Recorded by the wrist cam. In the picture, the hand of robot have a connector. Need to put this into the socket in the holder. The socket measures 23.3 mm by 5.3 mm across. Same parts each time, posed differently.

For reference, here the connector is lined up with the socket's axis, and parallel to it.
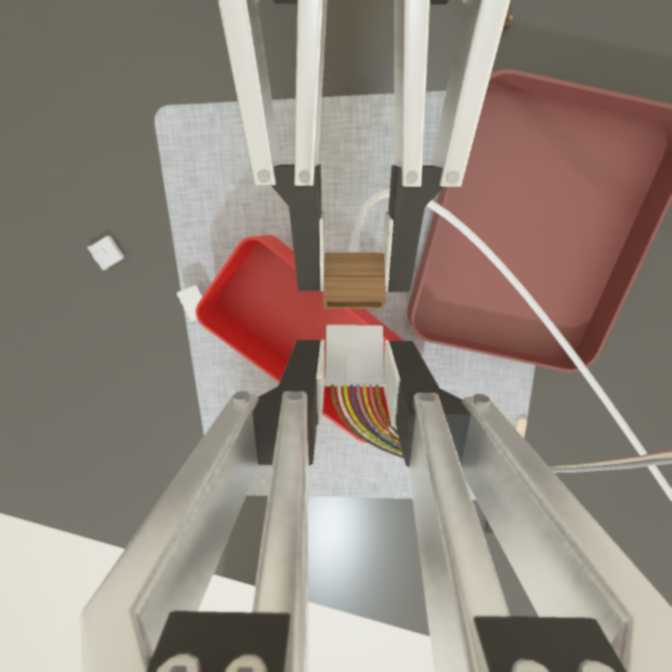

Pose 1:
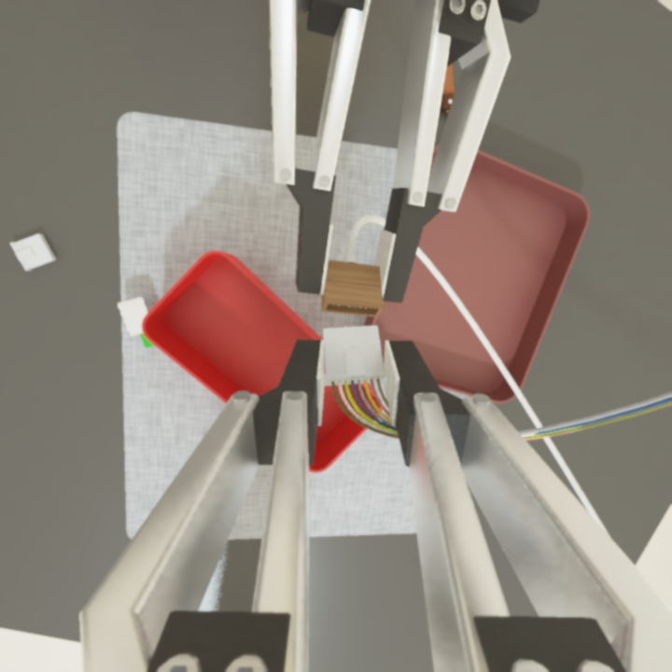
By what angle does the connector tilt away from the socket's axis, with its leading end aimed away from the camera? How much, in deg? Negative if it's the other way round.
8

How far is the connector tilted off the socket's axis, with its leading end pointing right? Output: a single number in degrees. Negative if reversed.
-3

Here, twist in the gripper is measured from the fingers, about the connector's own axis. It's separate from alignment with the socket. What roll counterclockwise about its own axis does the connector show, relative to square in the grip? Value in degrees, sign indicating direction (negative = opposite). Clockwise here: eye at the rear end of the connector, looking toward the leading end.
1

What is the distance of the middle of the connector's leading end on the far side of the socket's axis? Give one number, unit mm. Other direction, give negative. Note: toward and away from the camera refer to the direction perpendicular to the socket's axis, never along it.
-1

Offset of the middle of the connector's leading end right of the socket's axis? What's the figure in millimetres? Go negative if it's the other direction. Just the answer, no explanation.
-1

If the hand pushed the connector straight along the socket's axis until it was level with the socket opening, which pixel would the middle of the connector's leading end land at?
(348, 308)

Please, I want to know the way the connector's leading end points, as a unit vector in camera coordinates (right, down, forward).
[-0.06, -0.82, 0.57]

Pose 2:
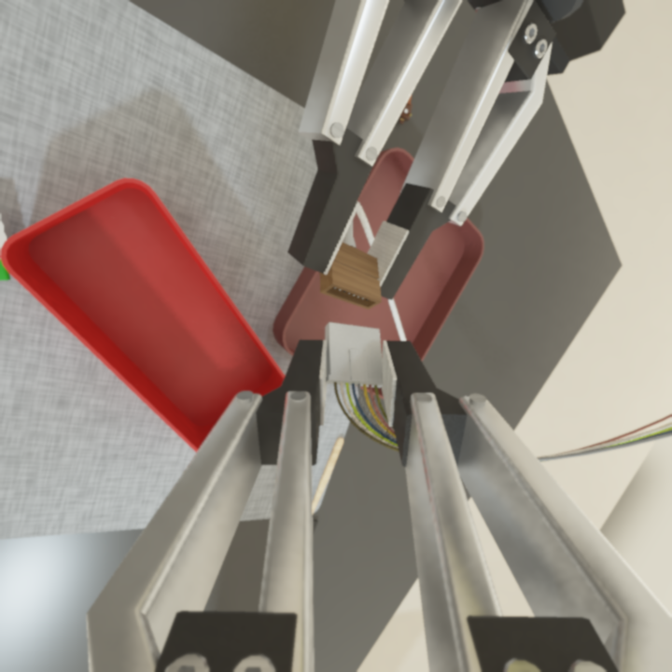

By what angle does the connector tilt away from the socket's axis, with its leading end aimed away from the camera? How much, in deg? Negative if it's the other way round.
0

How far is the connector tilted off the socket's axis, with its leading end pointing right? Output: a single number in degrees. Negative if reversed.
0

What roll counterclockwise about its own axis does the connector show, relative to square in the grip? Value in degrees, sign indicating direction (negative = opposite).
-22

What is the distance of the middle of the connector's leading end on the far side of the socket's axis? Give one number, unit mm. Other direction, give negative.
6

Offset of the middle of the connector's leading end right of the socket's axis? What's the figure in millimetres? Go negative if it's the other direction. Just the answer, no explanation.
0

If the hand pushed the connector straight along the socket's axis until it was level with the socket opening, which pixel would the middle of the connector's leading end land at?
(351, 304)

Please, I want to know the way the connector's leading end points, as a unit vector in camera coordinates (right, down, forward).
[-0.04, -0.92, 0.40]

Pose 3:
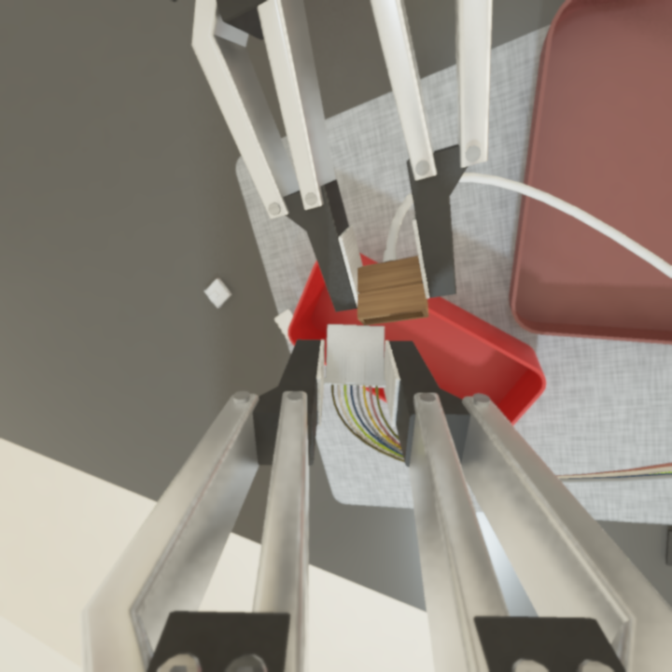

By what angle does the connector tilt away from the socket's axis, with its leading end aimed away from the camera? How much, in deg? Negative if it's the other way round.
-3

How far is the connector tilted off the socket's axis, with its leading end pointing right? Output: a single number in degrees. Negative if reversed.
2

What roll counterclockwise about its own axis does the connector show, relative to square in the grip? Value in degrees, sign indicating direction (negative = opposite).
0

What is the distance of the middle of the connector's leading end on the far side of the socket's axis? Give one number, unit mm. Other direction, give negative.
7

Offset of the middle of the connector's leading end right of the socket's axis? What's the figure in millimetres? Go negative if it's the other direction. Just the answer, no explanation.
-15

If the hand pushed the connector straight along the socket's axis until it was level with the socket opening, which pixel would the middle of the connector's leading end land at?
(355, 325)

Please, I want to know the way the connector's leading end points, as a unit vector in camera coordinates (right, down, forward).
[0.04, -0.96, 0.29]
